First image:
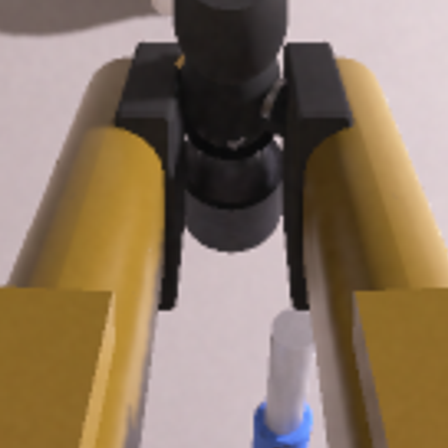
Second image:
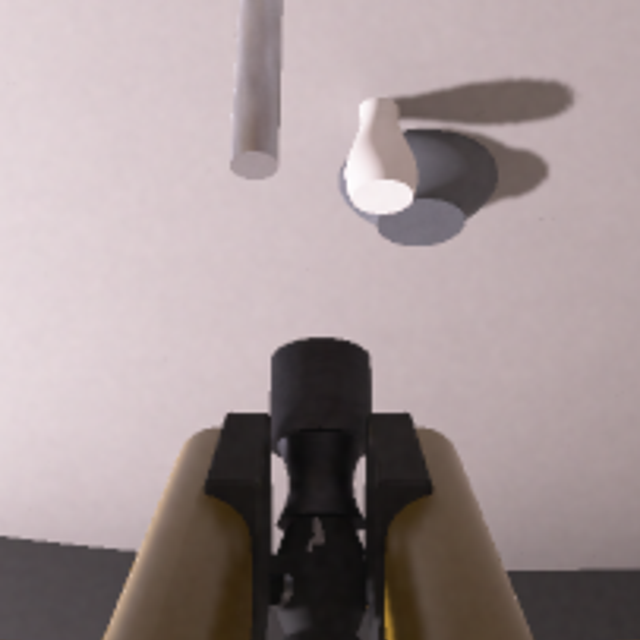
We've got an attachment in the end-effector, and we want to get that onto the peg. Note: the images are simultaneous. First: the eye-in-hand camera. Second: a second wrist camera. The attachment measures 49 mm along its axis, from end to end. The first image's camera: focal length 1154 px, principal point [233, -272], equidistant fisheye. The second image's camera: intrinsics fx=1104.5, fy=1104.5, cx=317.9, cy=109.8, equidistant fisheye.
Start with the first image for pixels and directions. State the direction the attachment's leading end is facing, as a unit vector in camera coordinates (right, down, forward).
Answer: [0.00, 0.79, 0.62]

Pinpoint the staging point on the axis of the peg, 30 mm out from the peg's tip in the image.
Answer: [305, 240]

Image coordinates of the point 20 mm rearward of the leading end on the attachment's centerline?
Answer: [231, 131]

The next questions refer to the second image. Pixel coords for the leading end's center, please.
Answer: [320, 358]

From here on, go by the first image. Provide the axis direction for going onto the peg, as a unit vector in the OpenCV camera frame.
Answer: [0.00, 0.79, 0.62]

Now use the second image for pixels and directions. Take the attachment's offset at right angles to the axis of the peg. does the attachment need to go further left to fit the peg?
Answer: yes

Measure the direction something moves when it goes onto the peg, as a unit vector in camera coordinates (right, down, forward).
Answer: [0.00, -0.79, 0.62]

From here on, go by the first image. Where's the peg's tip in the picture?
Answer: [294, 328]

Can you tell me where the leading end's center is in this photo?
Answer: [231, 210]

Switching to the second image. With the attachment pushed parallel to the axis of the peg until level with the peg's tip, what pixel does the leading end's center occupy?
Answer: [320, 194]

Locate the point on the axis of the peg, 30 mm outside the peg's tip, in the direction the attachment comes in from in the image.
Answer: [246, 368]

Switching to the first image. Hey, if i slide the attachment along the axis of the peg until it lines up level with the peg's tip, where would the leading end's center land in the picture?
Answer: [231, 287]

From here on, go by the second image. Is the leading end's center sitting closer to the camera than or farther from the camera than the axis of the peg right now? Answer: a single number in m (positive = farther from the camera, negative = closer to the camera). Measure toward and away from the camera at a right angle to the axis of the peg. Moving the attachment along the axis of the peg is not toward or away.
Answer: 0.0065

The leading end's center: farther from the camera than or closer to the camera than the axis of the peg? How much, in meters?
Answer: 0.0065 m farther

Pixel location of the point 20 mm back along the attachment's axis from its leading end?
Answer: [321, 506]

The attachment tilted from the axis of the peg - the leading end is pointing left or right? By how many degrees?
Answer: 0 degrees

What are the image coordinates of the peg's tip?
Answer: [254, 166]
